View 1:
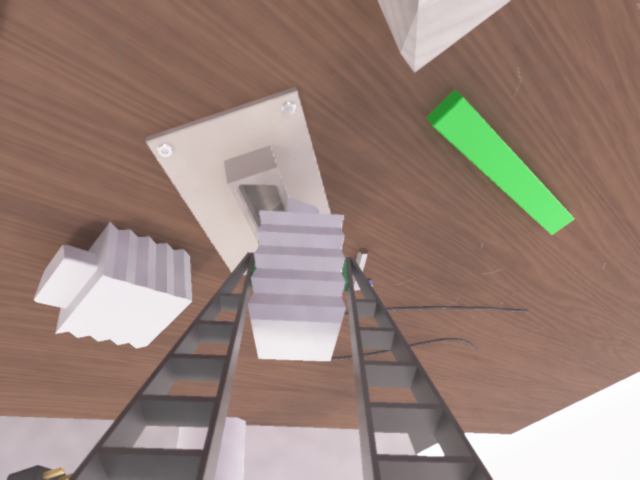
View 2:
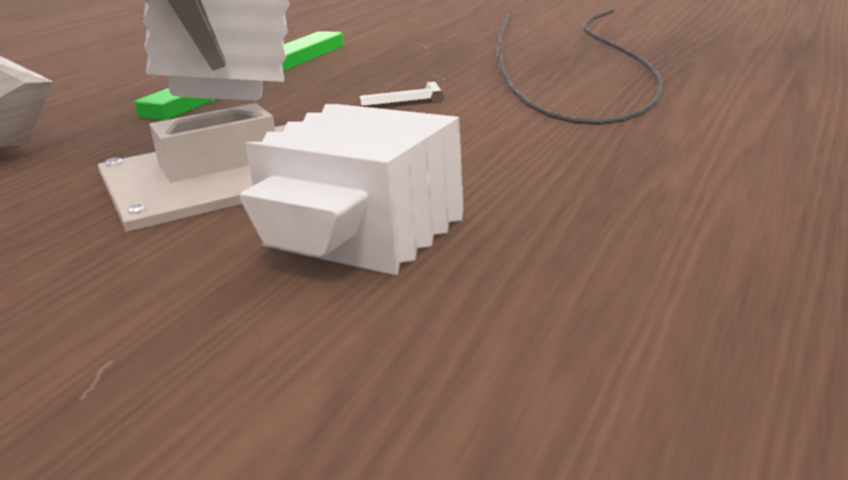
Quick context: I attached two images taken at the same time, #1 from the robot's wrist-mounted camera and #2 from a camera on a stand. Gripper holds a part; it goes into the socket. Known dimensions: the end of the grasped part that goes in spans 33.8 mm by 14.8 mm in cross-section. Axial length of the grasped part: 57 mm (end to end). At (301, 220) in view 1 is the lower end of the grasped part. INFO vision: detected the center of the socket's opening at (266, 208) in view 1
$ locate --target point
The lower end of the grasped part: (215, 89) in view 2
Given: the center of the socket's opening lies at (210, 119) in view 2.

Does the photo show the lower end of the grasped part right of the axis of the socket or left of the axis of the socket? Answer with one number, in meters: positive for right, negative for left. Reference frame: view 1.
0.014

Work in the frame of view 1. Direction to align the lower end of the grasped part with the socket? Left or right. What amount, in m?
0.014 m left

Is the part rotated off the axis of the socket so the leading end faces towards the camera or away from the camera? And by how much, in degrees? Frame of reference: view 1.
8° towards

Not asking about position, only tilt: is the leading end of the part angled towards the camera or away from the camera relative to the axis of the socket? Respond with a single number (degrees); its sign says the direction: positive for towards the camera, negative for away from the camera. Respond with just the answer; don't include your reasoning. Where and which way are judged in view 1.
8

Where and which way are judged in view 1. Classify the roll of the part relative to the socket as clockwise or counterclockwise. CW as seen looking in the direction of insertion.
Clockwise

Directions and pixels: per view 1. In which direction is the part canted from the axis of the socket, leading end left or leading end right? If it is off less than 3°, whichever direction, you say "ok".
Right

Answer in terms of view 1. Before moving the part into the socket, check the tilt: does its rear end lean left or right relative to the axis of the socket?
Left

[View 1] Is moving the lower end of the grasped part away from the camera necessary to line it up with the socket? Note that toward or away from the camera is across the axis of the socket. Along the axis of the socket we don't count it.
No

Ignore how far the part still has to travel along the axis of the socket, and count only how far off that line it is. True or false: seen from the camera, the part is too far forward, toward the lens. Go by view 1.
False
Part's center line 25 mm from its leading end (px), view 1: (299, 268)
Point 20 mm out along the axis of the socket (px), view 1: (274, 240)
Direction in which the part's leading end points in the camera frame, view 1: [0.02, -0.84, 0.55]
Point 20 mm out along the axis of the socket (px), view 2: (200, 66)
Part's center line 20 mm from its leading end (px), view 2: (216, 40)
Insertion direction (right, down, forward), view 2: [0.07, 0.89, 0.44]
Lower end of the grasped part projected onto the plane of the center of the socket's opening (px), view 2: (219, 108)
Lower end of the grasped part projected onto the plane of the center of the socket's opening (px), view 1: (298, 209)

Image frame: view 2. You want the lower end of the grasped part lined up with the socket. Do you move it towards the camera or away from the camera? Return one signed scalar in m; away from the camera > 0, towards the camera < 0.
-0.014

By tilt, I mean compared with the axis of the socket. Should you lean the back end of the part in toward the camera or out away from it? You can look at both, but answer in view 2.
away

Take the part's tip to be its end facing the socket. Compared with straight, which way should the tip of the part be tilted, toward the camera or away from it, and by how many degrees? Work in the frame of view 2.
Toward the camera, 16°

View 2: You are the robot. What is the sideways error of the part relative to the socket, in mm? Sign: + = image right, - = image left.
+4 mm
